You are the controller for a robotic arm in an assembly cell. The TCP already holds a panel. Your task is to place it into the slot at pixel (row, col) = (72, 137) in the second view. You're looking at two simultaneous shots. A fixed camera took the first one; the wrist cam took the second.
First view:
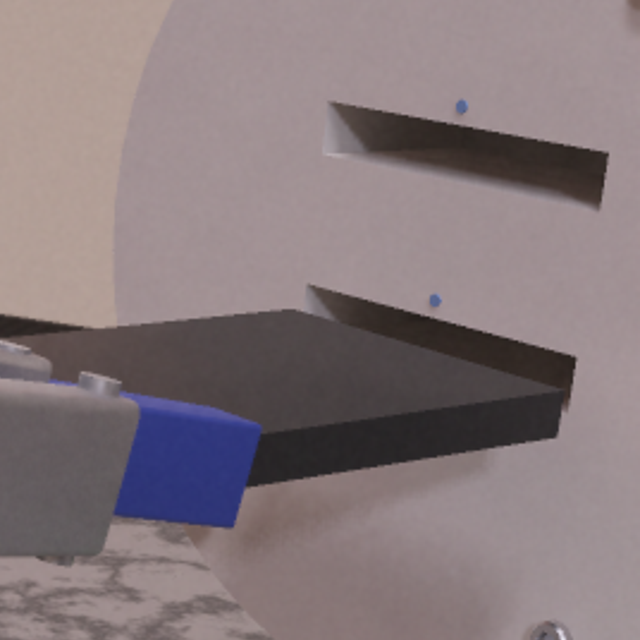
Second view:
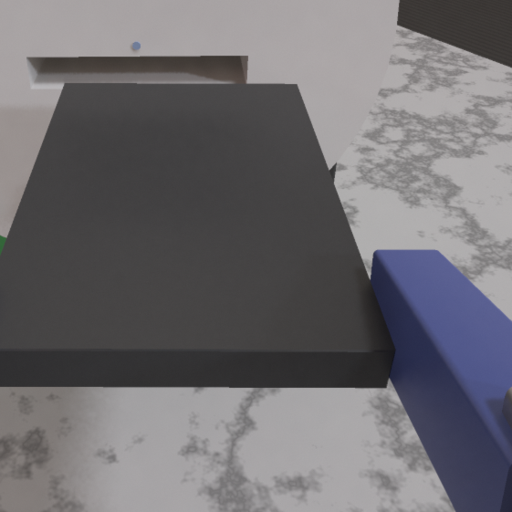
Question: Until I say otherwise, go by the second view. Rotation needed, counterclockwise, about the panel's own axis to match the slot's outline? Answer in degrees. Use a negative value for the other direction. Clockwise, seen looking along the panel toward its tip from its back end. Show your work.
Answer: Across its tip, its midline runs from (66, 96) to (295, 97)
Matched to the slot, that would run from (66, 97) to (295, 96)
So it's rolled about 1° clockwise
So: 1
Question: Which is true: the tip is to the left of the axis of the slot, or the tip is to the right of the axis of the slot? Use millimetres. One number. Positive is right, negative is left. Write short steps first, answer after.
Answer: Tip at (180, 96), slot at (137, 72)
Gap along the axis ≈ 14.5 mm
Pushed straight in, it lands at (180, 72)
Its miss has a component of 42.8 px right
Scale that way ≈ 4.01 px/mm
Offset = 42.8 / 4.01 = 10.7 mm
So: 10.7
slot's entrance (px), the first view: (430, 344)
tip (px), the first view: (418, 369)
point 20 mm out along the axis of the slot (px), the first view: (340, 355)
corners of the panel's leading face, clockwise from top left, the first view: (293, 308), (566, 390), (558, 437), (288, 351)
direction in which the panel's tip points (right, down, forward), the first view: [0.81, -0.13, 0.56]
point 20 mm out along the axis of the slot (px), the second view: (132, 106)
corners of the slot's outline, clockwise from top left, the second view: (26, 57), (248, 55), (246, 87), (30, 89)
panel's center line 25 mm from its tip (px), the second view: (180, 148)
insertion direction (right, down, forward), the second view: [0.00, -0.53, 0.85]
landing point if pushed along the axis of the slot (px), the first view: (483, 361)
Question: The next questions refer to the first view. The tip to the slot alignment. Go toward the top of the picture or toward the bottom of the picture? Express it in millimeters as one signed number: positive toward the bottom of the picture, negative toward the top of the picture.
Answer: -3.5
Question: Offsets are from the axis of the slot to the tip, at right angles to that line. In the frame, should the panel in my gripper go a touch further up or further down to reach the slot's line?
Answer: up
